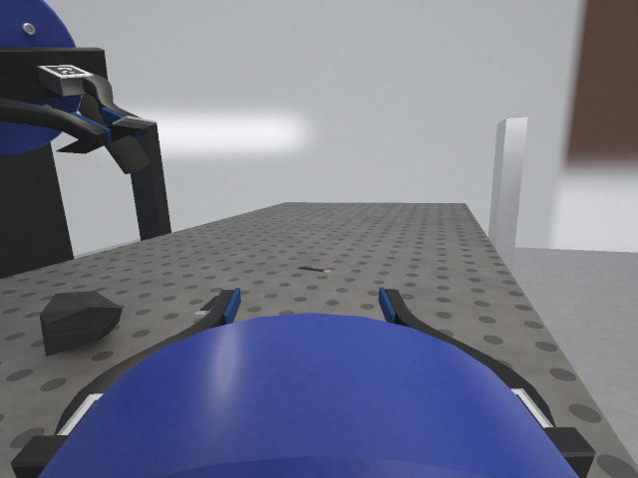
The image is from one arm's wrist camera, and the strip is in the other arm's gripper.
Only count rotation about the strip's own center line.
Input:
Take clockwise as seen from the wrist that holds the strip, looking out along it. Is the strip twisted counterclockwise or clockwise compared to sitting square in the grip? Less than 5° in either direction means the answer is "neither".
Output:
counterclockwise

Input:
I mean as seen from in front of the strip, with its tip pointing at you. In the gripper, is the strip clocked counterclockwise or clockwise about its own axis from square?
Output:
clockwise

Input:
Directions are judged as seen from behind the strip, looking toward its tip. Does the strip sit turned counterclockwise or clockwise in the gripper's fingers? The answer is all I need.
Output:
counterclockwise
